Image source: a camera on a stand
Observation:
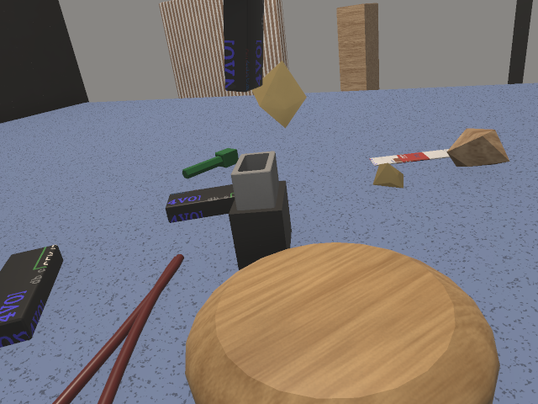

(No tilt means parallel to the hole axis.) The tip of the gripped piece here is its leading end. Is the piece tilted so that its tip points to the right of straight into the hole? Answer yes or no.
no
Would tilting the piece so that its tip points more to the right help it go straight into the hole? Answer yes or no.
yes
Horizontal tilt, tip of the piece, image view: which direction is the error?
Left
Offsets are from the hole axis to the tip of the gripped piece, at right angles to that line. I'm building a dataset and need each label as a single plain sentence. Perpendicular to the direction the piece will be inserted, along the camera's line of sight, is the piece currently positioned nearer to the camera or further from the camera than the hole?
It is positioned further from the camera.
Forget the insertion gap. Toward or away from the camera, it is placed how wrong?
Too far away from the camera
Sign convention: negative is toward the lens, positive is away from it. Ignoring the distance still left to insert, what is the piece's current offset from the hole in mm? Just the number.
22
